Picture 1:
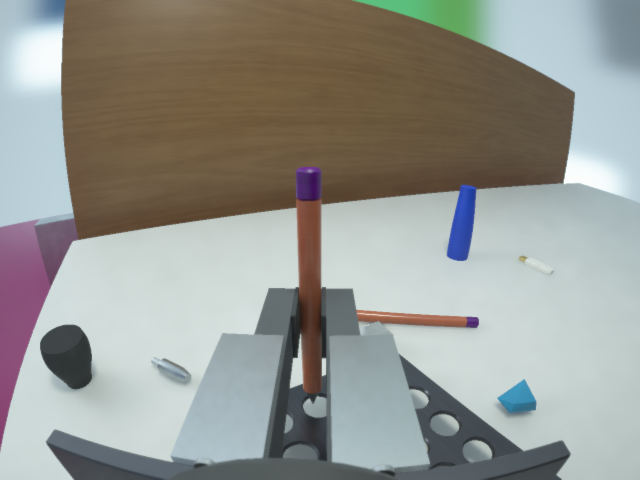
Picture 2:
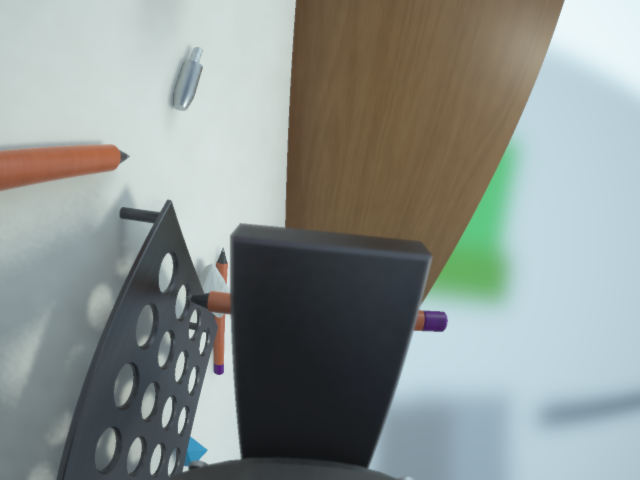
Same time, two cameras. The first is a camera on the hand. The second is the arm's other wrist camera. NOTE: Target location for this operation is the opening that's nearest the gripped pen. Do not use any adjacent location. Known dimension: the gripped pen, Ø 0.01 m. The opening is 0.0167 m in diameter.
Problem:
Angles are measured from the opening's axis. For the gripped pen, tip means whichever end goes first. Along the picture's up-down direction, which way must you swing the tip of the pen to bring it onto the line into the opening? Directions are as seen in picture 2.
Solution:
Upward
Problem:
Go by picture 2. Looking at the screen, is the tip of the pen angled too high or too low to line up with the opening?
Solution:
Too low
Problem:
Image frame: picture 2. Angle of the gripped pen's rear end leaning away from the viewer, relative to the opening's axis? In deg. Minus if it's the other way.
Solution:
1.1
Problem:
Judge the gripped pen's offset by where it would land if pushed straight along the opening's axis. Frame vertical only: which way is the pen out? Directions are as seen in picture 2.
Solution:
Toward the top
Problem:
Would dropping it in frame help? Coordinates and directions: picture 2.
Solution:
Yes
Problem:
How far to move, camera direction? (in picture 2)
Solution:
1.6 mm away from the camera.
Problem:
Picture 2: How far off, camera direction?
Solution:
1.6 mm too close to the camera.
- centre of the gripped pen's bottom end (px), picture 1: (313, 403)
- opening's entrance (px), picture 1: (318, 404)
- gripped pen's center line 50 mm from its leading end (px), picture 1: (311, 329)
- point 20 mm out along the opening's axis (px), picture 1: (319, 380)
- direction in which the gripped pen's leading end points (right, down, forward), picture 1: [0.00, 0.94, 0.33]
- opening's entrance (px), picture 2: (183, 302)
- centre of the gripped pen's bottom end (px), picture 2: (185, 297)
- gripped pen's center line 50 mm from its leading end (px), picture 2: (291, 310)
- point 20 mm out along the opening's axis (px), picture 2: (222, 310)
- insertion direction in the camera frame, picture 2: [-0.99, -0.14, 0.00]
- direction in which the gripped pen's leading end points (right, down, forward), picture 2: [-0.99, -0.10, -0.03]
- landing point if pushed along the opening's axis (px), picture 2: (183, 297)
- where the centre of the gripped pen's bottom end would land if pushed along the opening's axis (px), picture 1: (313, 404)
